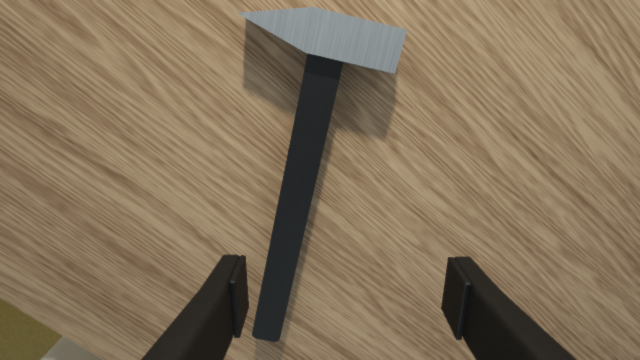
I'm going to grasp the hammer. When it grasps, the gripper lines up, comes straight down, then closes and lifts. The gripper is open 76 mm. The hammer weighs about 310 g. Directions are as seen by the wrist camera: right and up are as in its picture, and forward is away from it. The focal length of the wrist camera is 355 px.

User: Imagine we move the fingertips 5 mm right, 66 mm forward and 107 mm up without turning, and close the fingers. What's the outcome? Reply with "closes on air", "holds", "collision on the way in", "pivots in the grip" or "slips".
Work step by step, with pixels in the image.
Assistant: Open fingertips: (279, 62) and (411, 63)
Their height above the table: 8 mm
Way in: clear.
The fingers overlap it by 14 mm from their tips.
Width at the pads: 60 mm
Once gripped, the pads press on it about 15° from head-on.
Weight: about 310 g
Center of mass: (329, 63), 8 mm horizontally from the middle of where it's gripped
The pads can hold that.
Answer: holds

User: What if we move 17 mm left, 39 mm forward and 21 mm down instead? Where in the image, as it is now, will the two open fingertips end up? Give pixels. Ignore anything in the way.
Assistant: (229, 301) and (381, 302)

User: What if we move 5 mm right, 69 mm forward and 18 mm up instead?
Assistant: (280, 215) and (411, 216)
